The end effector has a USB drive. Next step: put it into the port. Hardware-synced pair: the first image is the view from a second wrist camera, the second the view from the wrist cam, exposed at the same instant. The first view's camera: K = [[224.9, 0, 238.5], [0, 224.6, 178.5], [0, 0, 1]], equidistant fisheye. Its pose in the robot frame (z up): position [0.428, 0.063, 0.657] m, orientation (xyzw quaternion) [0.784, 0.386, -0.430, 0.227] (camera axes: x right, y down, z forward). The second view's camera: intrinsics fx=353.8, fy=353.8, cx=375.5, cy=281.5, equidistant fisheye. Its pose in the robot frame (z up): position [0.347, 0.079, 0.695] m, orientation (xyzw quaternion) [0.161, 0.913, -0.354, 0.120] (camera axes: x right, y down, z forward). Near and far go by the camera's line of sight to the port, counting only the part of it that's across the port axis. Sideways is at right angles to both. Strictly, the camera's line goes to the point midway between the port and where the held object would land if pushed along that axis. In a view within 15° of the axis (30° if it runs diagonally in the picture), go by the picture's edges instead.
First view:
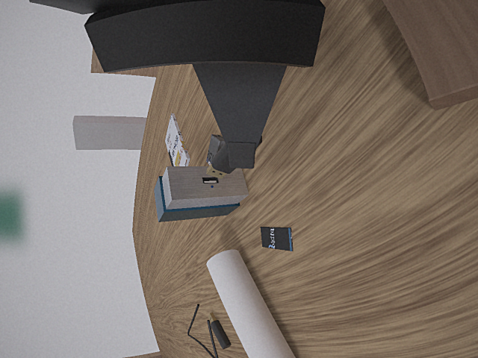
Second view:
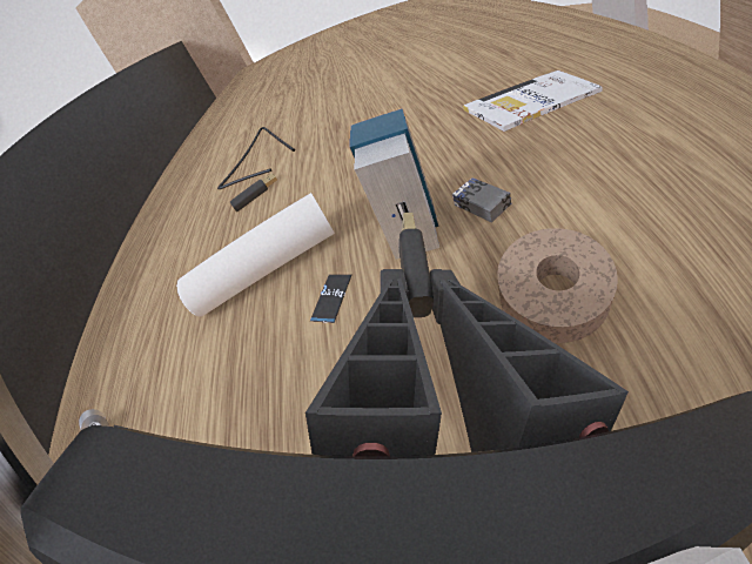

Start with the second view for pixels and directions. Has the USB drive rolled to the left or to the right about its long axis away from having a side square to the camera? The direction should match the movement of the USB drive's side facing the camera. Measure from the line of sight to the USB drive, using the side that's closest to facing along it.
right

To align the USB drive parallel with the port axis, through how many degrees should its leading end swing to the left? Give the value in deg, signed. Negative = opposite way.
0

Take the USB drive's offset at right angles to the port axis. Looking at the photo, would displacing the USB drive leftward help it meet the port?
Yes

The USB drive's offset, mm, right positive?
1.0 mm

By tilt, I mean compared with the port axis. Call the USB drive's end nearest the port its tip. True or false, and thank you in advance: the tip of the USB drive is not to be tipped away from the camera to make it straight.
False

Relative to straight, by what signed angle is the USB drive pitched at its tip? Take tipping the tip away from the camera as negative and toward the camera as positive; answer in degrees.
+3°

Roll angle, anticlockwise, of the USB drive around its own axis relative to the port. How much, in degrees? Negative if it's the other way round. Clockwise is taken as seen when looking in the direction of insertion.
-20

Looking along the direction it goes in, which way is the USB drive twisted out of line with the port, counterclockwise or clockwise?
It's twisted 20° clockwise out of line.

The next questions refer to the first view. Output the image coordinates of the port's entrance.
(210, 180)

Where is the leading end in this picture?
(214, 173)

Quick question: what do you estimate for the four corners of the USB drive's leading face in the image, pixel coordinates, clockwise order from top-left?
(206, 168), (222, 173), (221, 179), (206, 174)

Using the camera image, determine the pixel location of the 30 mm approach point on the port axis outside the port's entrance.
(228, 159)

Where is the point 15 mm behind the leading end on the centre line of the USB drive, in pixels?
(223, 163)

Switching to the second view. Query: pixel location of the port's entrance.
(403, 212)

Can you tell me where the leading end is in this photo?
(407, 222)

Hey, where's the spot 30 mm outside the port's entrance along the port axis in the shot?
(409, 256)

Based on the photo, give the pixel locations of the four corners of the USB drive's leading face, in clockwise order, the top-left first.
(403, 212), (412, 212), (411, 231), (401, 231)

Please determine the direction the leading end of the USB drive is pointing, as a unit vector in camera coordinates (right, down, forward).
[-0.05, -0.78, 0.62]

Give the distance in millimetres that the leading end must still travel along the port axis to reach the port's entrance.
8.1 mm

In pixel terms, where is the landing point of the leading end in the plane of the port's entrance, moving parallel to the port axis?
(405, 211)

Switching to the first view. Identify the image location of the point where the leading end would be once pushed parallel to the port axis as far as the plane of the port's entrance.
(210, 178)

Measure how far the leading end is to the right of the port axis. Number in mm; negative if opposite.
-0.9
